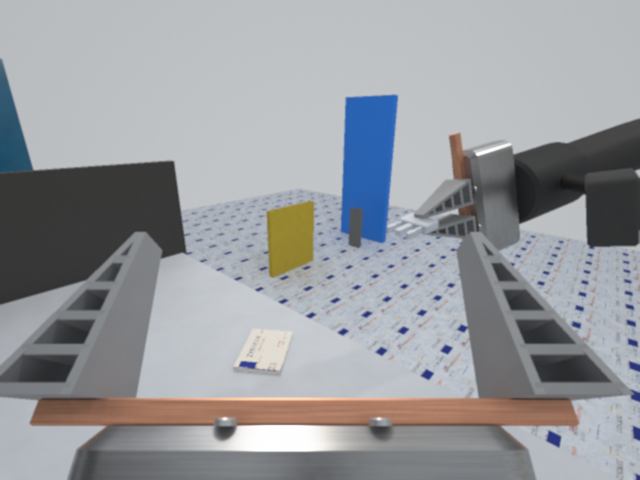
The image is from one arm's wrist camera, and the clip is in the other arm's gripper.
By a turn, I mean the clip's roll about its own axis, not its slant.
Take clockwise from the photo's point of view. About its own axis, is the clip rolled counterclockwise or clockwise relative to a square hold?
clockwise

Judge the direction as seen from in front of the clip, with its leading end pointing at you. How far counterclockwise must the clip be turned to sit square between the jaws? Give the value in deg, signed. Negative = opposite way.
12.2

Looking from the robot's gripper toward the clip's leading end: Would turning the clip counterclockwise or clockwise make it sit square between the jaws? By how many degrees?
12.2 deg clockwise

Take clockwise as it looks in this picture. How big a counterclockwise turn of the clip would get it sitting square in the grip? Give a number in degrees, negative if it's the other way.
12.2
